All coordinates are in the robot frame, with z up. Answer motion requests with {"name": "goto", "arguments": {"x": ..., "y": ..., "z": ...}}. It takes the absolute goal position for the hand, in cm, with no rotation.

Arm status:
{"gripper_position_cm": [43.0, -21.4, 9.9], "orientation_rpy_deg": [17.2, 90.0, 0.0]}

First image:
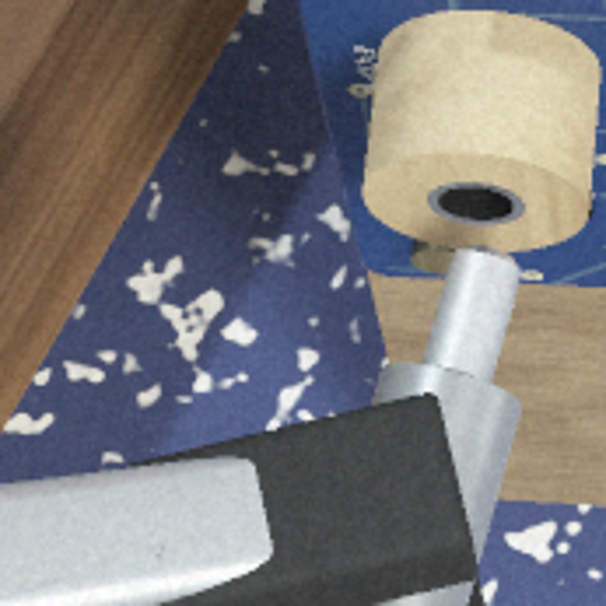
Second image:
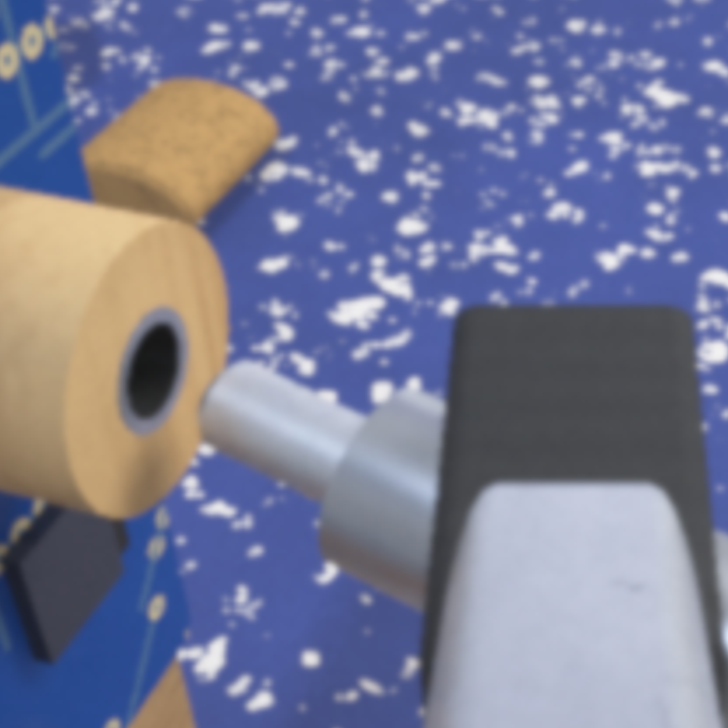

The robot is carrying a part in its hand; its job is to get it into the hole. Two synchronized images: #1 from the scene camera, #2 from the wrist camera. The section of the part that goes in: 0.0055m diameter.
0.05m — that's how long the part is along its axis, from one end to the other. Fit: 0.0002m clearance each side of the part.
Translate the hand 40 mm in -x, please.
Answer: {"name": "goto", "arguments": {"x": 39.0, "y": -21.4, "z": 9.9}}
